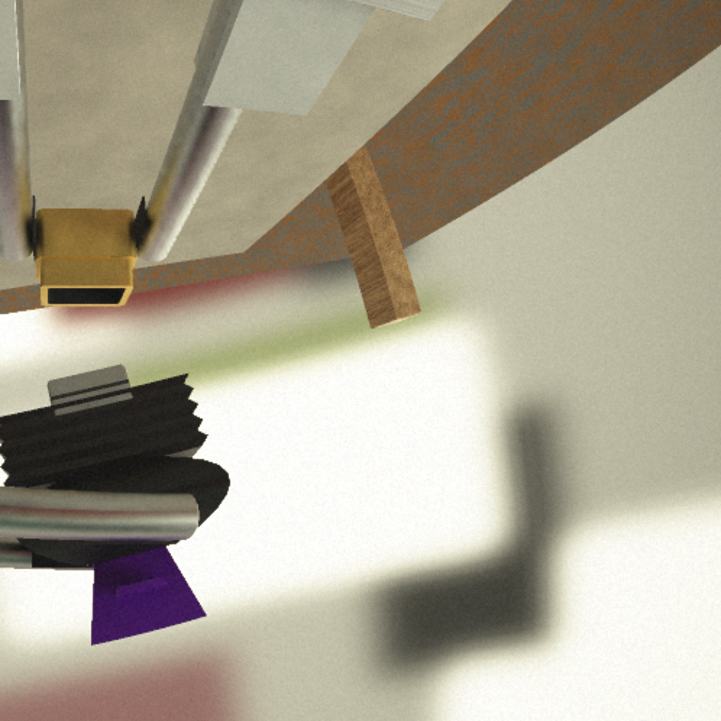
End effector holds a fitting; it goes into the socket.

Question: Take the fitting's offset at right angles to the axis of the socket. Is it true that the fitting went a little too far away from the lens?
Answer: No
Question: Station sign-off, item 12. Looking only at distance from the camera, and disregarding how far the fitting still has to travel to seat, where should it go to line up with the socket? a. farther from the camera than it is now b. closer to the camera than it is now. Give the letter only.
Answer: a
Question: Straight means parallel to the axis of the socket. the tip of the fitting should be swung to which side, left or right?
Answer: right
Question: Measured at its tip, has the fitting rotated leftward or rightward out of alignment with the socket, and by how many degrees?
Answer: Leftward, 12°
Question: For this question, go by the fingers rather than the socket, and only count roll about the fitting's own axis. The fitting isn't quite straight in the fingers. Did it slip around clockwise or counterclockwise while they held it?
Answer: It slipped around counterclockwise, 17 degrees.
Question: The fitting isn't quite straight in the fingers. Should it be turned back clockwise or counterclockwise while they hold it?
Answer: It should be turned back clockwise, 17 degrees.
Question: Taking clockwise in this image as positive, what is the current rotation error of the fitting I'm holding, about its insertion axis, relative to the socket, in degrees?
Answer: -3°
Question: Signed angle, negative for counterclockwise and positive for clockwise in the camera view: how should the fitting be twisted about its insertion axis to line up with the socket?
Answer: 3°
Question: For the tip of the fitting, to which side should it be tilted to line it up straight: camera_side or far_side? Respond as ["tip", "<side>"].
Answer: ["tip", "camera_side"]
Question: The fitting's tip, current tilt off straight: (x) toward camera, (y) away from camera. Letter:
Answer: y
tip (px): (85, 381)
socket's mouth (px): (85, 296)
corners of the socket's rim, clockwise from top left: (47, 287), (126, 287), (118, 304), (47, 304)
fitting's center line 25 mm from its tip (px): (105, 463)
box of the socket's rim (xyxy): [47, 287, 126, 304]
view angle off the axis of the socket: 73°
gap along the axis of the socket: 2.7 cm
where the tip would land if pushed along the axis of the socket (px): (84, 293)
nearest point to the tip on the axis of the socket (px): (86, 383)
